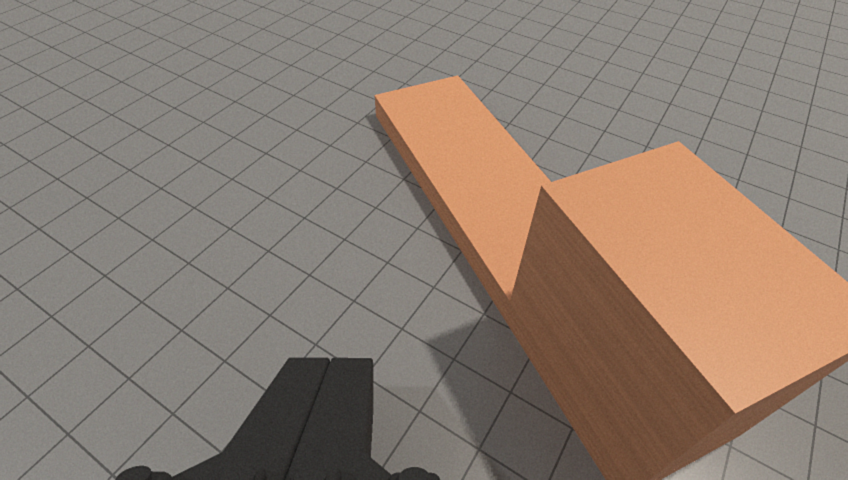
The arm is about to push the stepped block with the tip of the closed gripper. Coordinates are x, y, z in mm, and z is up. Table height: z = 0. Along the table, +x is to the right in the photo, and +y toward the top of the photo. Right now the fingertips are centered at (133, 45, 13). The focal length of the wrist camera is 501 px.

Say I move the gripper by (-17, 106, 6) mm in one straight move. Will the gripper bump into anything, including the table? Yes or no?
No
